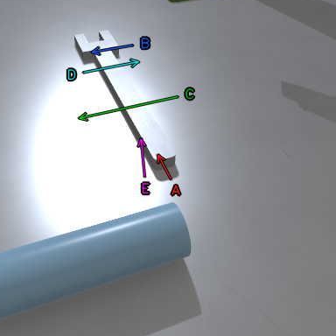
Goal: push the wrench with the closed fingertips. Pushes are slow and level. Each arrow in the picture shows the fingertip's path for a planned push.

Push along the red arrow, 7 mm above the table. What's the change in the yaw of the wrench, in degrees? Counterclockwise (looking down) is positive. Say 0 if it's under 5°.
0
